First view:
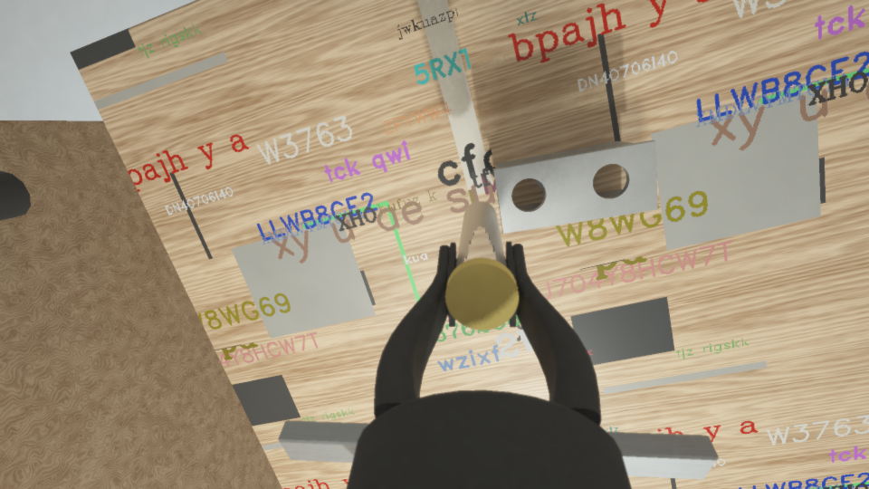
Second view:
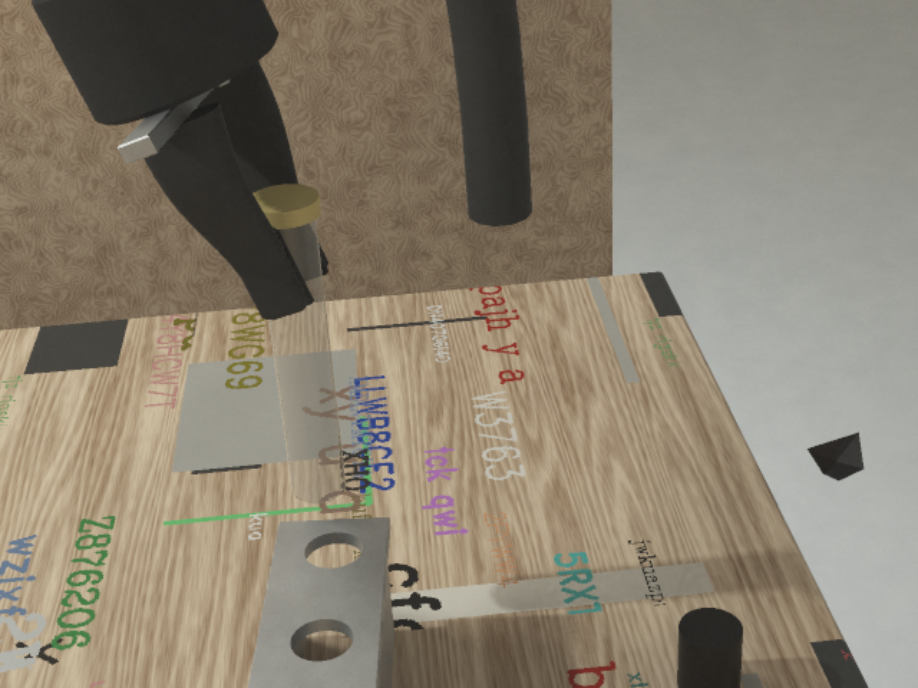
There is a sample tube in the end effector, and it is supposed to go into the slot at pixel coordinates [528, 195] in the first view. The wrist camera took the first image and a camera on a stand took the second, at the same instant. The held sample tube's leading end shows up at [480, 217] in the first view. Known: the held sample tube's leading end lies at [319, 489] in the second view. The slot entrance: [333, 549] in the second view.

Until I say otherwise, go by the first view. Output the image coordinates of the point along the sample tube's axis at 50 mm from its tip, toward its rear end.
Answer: [480, 240]

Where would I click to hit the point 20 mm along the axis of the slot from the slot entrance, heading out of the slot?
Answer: [533, 201]

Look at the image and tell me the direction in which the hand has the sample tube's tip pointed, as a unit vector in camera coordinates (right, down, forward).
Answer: [0.11, -0.29, 0.95]

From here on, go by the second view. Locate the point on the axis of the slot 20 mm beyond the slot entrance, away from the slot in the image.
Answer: [328, 503]

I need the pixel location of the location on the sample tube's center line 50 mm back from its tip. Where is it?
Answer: [304, 373]

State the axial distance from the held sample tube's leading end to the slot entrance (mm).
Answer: 5 mm

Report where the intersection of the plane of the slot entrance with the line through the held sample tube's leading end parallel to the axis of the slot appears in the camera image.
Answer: [320, 500]

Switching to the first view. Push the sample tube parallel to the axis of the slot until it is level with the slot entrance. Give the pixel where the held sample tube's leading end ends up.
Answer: [480, 215]

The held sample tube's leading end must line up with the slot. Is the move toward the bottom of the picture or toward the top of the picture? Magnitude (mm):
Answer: up, 13 mm

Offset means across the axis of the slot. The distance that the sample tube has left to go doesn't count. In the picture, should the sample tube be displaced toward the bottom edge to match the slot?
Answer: No

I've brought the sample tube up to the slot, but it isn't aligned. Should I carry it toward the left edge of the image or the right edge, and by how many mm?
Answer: The right edge, 29 mm

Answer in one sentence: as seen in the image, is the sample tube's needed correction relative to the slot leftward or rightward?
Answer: Its needed correction is rightward.
